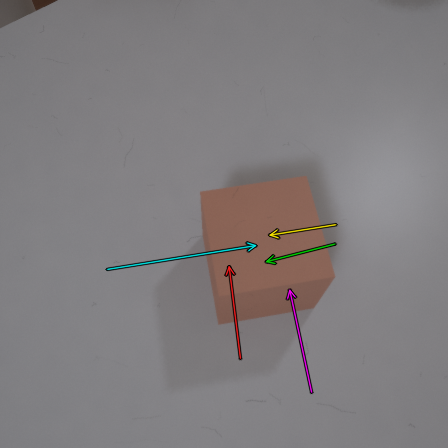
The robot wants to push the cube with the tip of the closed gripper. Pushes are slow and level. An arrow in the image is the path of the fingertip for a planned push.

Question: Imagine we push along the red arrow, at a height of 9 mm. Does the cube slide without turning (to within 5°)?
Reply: No

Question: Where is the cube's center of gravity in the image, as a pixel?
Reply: (260, 253)
